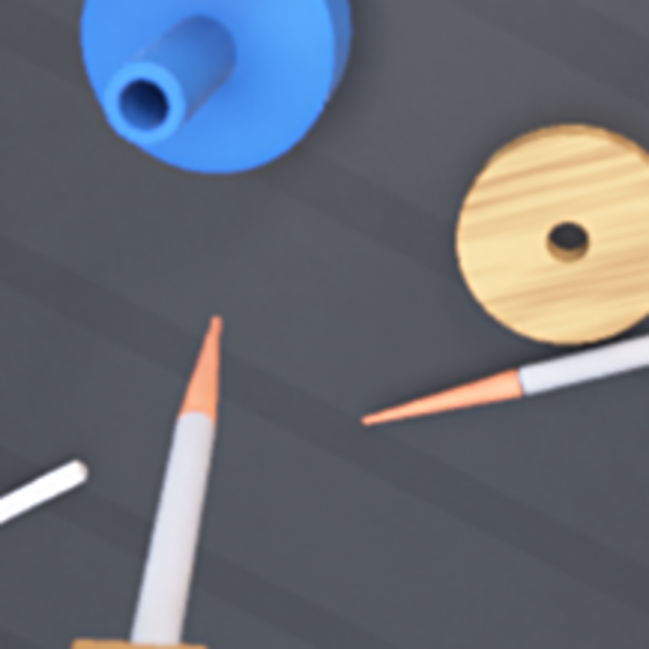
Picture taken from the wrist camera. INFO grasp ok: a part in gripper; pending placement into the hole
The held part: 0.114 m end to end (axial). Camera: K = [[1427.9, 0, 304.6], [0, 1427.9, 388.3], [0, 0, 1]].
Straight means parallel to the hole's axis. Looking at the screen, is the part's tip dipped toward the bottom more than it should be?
No
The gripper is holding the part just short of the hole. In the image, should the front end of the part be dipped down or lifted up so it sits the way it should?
down
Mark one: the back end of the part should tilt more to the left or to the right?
left
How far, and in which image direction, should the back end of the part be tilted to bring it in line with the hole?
9° to the left
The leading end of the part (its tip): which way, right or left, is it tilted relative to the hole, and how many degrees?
Left, 9°
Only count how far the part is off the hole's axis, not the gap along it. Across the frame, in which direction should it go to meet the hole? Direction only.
left
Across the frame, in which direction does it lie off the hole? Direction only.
right
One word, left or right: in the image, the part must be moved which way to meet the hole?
left
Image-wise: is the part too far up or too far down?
Too far down
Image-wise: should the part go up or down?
Up
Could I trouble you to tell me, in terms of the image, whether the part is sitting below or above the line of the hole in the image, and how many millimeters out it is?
Below, 36.1 mm
